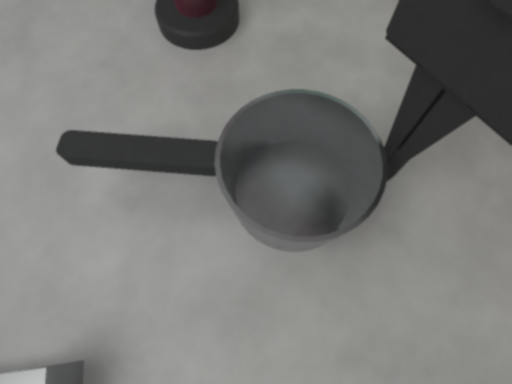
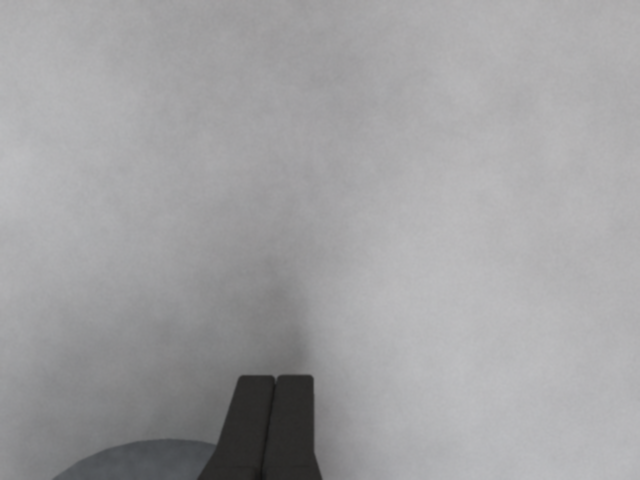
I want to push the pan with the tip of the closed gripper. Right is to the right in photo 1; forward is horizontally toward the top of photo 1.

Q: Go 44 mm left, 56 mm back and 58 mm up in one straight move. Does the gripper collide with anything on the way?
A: Yes
